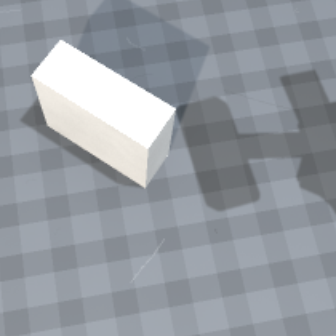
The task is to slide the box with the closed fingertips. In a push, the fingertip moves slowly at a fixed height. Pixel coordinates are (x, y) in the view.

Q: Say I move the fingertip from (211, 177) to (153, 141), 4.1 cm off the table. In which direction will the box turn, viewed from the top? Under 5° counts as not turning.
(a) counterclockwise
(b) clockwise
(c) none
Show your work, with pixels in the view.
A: In the view, it goes mostly left.
The center of mass is at (105, 118). Projected to the push's height, it's at (104, 111).
The push's line passes through the center of mass.
Pushing left, through the center of mass, slides it with almost no turn.
Answer: c
